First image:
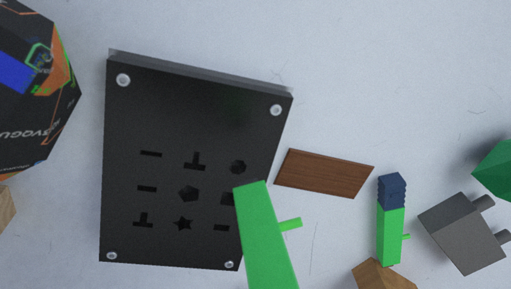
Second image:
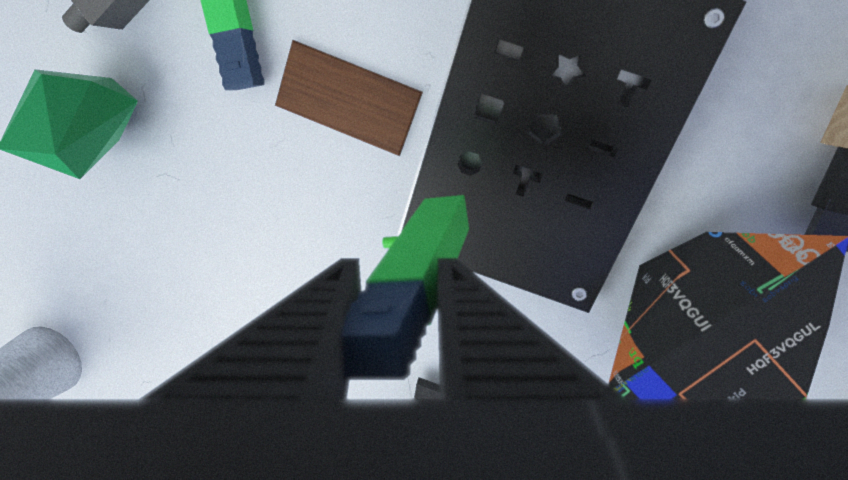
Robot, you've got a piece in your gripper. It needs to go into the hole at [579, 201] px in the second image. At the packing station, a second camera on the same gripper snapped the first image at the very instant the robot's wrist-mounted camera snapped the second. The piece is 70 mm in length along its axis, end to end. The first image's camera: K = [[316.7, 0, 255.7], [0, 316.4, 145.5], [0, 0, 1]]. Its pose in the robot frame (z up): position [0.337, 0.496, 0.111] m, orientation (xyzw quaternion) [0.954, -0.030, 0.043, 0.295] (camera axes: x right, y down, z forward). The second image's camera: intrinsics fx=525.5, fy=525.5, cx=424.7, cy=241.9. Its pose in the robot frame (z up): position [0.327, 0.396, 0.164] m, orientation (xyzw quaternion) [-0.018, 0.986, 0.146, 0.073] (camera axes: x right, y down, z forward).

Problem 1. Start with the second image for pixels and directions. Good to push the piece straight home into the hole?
Not yet. Swing the piece's back end 2.3 deg right, pivoting on its tip. Roll it 26.2 deg clockwise, as seen from its back end. Move the piece 34 mm right and 4 mm away from the camera. Then guide it straight in.
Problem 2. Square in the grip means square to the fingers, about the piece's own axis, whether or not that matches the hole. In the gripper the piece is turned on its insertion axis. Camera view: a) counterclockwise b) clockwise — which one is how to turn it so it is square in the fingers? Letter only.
b
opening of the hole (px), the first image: [151, 154]
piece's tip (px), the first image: [247, 181]
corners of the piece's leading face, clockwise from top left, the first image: [238, 182], [257, 177], [257, 179], [238, 185]
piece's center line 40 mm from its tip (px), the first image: [272, 280]
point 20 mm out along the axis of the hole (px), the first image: [140, 185]
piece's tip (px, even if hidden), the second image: [452, 204]
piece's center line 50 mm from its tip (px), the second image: [403, 292]
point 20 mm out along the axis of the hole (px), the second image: [586, 225]
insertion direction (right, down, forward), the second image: [0.18, -0.37, 0.91]
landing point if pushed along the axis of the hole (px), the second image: [460, 184]
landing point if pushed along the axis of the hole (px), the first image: [243, 152]
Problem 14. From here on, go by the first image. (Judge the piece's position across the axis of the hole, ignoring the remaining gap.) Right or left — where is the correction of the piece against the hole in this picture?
Left
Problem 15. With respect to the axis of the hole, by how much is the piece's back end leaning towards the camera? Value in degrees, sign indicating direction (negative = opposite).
+1.2
